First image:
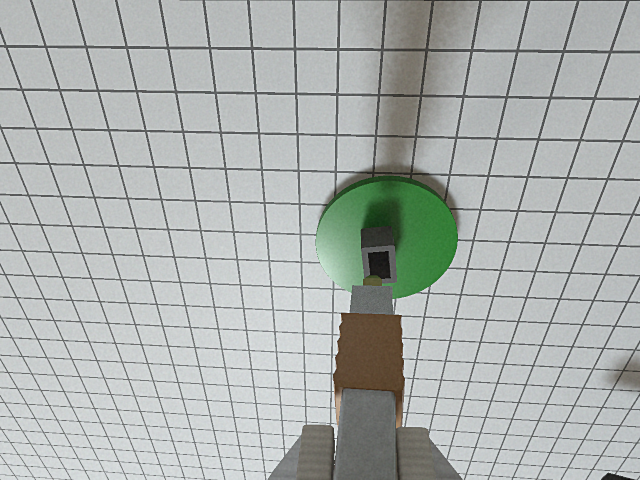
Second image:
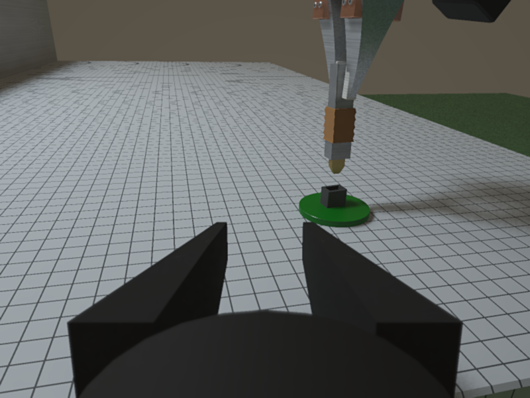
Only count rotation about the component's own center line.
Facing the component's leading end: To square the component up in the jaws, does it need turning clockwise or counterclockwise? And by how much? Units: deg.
0.0 degrees
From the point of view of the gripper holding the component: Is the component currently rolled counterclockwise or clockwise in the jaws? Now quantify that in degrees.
0.0 degrees
